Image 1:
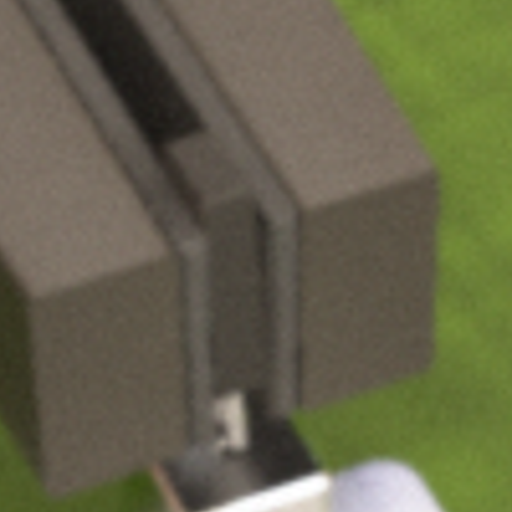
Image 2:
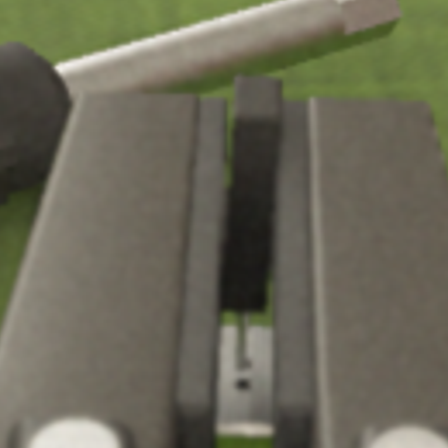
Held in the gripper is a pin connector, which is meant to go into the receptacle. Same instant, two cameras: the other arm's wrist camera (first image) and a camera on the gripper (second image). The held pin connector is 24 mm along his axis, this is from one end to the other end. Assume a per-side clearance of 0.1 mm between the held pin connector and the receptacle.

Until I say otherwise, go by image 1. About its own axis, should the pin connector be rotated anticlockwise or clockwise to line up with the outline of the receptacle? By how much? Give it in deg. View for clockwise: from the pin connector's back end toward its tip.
Clockwise, 0.8°
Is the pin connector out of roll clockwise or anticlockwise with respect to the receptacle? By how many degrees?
Anticlockwise, 0.8°
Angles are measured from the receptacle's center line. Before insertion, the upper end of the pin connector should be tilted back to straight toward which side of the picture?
Right
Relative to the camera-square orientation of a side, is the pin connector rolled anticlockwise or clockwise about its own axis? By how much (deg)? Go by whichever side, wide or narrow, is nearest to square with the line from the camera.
Can't tell exactly from this view: probably between 6.0° anticlockwise and 36.0° anticlockwise. A closer look or another angle would help.
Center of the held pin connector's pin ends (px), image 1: [229, 430]
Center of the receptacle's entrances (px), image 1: [221, 436]
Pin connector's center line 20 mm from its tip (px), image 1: [211, 214]
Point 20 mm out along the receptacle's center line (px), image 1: [213, 219]
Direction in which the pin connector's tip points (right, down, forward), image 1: [0.02, 0.68, 0.74]
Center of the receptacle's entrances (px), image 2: [243, 374]
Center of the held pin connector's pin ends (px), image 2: [240, 357]
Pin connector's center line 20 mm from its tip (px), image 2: [254, 143]
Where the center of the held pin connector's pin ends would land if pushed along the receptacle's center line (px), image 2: [240, 368]
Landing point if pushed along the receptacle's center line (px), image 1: [229, 441]
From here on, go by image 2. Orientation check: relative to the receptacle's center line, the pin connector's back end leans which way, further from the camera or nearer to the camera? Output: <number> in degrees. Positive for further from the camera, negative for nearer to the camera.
-0.1
